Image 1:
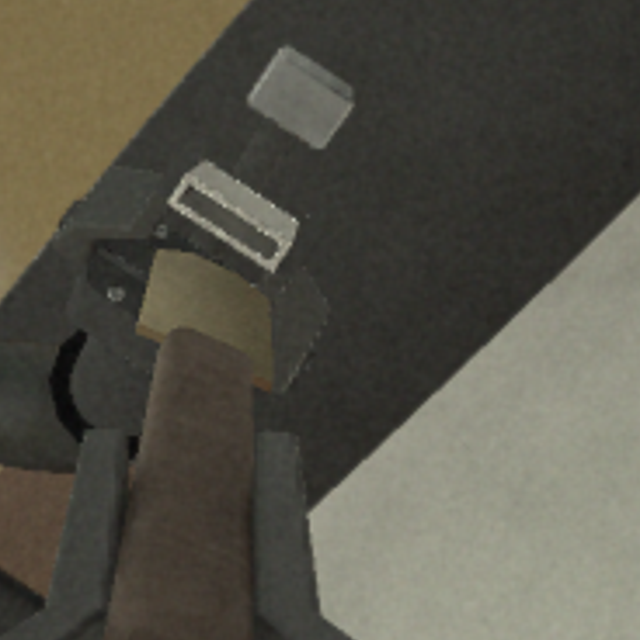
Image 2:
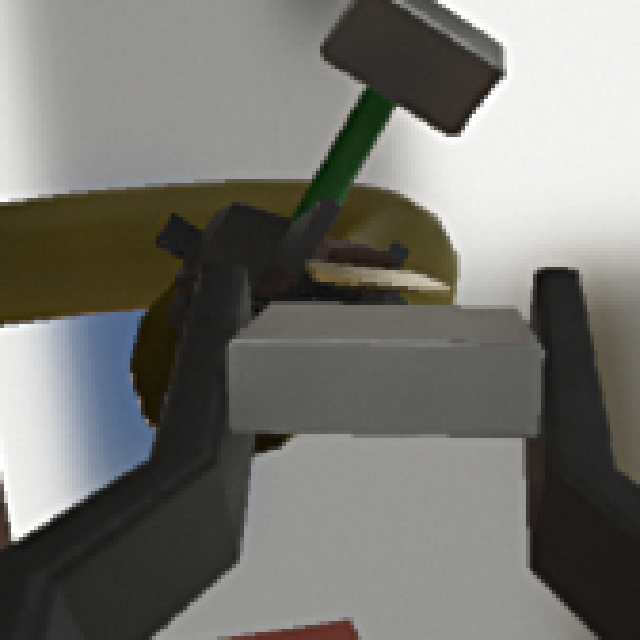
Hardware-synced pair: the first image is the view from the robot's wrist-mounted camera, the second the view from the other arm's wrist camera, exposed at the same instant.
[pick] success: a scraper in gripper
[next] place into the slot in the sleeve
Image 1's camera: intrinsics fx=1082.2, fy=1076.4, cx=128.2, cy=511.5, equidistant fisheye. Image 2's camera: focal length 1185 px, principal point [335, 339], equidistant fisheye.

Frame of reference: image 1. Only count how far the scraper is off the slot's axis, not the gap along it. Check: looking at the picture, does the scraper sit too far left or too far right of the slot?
Too far right
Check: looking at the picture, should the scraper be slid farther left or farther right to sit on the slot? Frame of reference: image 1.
Farther left
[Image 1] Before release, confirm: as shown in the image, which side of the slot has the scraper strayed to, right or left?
Right
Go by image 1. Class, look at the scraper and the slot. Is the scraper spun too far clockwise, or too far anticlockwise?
anticlockwise
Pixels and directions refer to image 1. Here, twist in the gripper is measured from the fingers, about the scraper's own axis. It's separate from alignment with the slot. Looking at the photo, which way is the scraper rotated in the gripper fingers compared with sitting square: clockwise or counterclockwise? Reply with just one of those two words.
clockwise
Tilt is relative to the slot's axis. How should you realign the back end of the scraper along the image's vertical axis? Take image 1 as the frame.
Tilt it up
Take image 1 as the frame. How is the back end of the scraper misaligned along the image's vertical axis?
Tilted down
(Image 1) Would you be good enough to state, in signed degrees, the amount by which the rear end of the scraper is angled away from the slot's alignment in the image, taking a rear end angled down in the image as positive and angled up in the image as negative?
+6°
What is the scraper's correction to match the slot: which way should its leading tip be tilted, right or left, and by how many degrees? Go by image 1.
Right, 6 degrees
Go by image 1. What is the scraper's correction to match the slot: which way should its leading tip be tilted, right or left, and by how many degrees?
Right, 6 degrees
